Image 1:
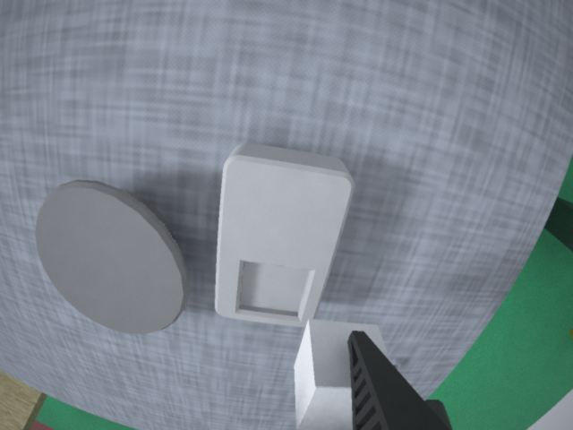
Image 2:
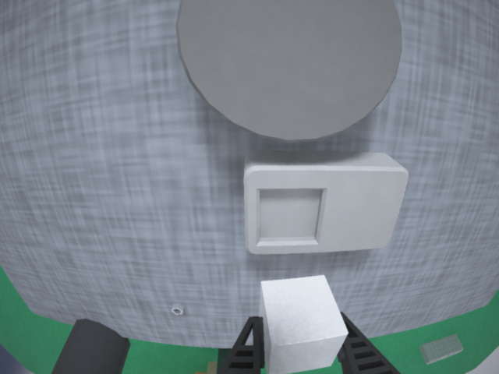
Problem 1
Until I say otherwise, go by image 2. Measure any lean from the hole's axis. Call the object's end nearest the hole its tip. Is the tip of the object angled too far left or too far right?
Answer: Too far left
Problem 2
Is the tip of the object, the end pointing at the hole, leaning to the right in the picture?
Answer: No
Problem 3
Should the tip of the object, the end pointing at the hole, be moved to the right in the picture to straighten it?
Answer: Yes
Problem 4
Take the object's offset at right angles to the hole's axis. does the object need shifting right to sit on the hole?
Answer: yes
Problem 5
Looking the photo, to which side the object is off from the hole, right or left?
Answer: Left
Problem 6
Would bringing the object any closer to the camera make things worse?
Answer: No
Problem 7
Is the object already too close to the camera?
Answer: No
